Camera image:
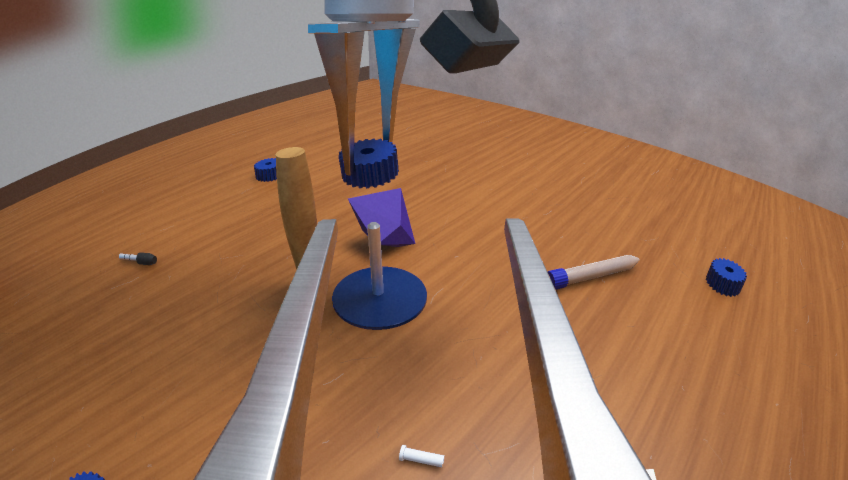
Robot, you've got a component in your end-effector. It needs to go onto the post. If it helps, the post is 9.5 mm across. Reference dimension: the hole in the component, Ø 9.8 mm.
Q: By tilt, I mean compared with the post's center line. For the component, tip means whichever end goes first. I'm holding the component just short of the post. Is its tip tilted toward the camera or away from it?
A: Away from the camera.
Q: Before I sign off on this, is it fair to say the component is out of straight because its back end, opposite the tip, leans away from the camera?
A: No
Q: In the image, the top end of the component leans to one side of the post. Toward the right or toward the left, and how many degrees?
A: Toward the left, 3.9°
